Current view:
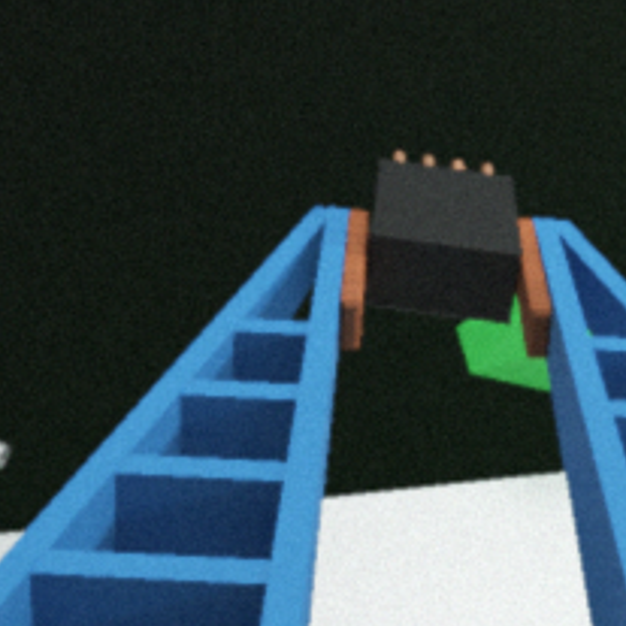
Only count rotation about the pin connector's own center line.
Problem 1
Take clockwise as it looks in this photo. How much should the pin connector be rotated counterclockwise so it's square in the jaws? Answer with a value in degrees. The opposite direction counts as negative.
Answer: 5
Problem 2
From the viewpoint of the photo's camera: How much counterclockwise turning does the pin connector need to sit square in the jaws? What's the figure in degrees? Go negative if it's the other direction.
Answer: 5
